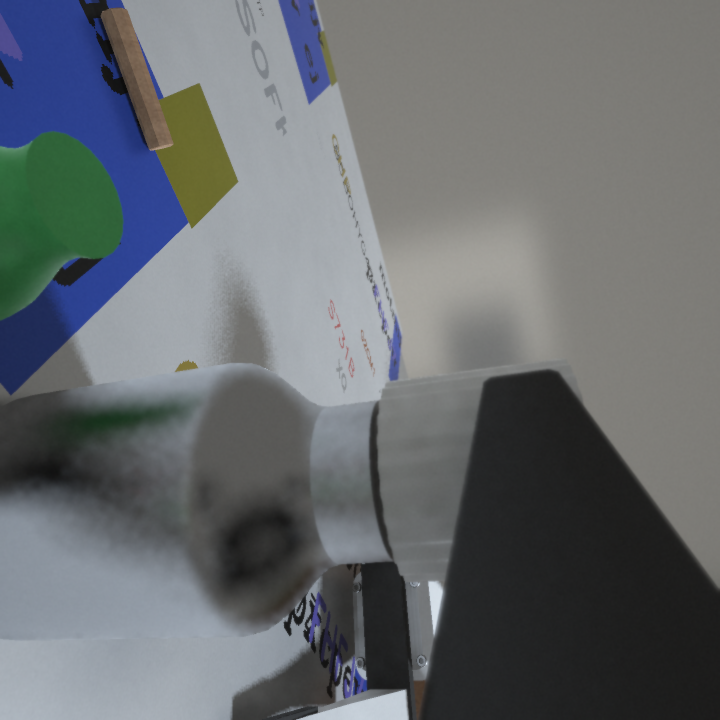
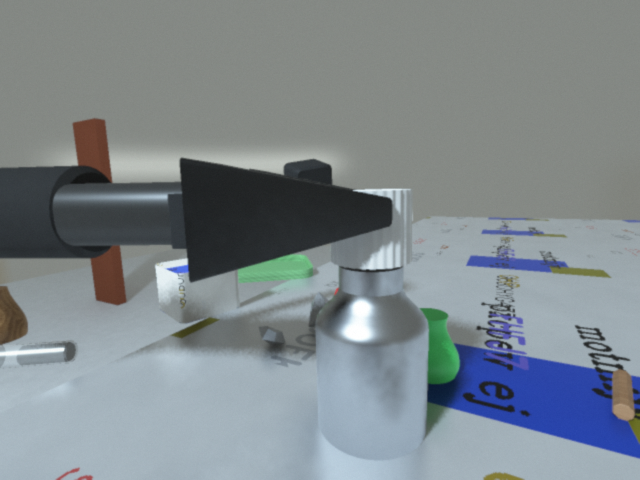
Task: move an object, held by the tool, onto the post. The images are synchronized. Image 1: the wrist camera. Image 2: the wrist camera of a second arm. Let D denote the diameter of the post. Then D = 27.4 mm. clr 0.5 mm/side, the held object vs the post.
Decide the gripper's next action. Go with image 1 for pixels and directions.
It's lined up and straight, so slide it straight on.
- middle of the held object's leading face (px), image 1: (401, 477)
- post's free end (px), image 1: (393, 477)
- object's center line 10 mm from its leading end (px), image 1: (459, 472)
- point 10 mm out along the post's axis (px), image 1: (450, 471)
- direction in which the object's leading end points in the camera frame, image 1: [-0.96, 0.14, 0.25]
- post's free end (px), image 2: (370, 263)
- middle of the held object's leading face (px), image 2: (370, 259)
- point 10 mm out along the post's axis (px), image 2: (370, 239)
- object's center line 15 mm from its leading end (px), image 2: (370, 224)
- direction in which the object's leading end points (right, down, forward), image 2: [0.03, 0.99, 0.16]
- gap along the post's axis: 1.5 mm
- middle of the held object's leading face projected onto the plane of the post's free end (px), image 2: (370, 263)
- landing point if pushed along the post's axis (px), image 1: (393, 477)
